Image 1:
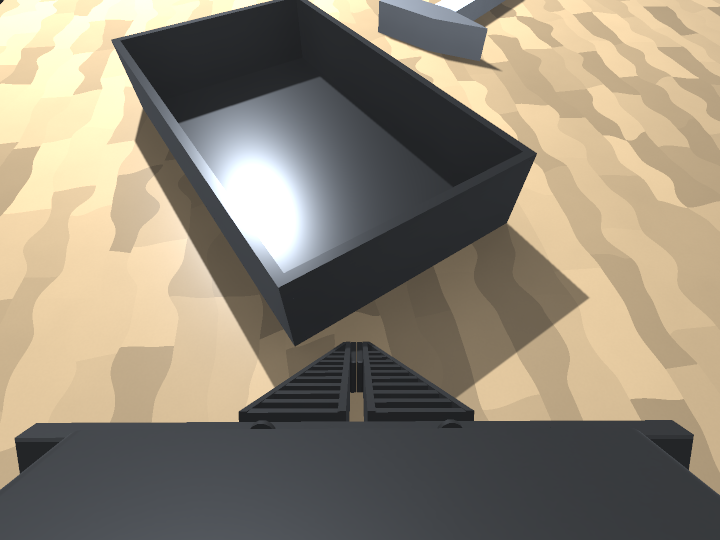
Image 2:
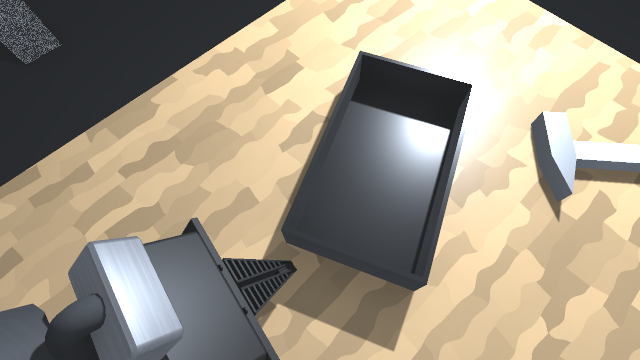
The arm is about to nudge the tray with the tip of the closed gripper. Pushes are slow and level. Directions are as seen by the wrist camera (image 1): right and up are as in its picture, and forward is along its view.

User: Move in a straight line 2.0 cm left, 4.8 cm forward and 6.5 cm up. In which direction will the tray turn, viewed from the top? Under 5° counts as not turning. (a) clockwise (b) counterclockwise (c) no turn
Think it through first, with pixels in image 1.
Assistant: The push goes from (356, 355) to (315, 197).
In image 1, it goes mostly up.
The center of mass is at (298, 137).
The push's line passes through the center of mass.
Pushing up, through the center of mass, slides it with almost no turn.
Answer: c

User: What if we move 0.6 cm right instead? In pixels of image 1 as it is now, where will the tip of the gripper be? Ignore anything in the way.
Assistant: (374, 355)

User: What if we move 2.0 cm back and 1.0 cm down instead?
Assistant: (356, 401)
